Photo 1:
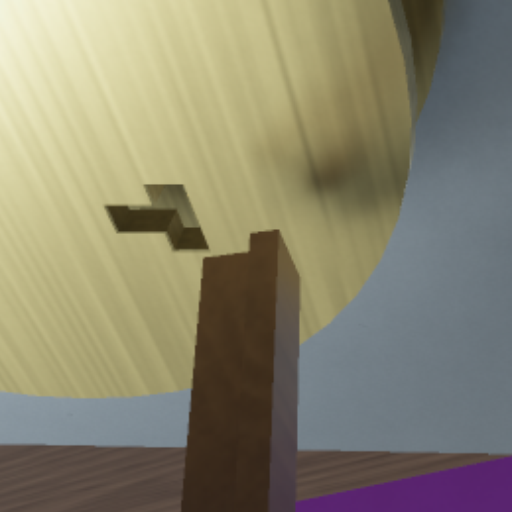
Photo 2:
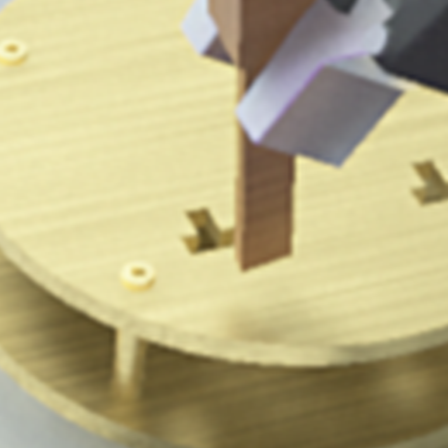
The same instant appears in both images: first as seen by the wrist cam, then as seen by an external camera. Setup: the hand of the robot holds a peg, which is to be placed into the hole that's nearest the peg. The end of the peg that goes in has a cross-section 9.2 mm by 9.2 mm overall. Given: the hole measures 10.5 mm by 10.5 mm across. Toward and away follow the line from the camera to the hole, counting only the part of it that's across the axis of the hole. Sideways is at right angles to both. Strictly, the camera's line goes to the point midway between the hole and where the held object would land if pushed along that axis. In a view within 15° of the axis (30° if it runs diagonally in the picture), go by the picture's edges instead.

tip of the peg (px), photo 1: (248, 259)
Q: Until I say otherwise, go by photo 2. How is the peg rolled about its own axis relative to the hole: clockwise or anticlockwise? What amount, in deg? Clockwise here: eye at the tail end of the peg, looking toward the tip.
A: 0 deg
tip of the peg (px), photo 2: (256, 243)
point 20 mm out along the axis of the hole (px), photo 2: (219, 137)
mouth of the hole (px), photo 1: (153, 219)
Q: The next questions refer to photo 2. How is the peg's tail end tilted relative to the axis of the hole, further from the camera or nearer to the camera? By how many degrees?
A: nearer, 13 deg
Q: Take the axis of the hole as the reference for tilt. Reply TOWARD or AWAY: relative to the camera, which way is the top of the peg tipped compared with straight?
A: TOWARD
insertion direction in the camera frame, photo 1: [0.08, -0.70, 0.70]
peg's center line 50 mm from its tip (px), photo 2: (260, 50)
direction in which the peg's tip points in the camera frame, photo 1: [-0.11, -0.80, 0.59]
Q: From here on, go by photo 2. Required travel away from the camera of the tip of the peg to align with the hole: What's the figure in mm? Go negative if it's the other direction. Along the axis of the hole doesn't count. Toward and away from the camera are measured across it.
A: 12.1
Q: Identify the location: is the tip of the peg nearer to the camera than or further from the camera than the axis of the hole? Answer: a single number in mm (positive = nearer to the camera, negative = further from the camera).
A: 12.1
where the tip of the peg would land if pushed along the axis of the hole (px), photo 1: (268, 207)
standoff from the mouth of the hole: 8.6 mm
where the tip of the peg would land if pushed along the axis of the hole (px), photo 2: (251, 282)
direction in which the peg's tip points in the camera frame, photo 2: [-0.01, 0.71, 0.70]
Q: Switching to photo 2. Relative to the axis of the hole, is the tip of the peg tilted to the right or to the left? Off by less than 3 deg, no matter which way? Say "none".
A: right
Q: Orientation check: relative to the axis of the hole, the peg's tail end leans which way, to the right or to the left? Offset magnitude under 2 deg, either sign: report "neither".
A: left
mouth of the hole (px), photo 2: (208, 228)
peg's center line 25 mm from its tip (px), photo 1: (236, 466)
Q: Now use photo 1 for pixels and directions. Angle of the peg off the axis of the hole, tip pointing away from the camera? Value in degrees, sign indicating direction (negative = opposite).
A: -3
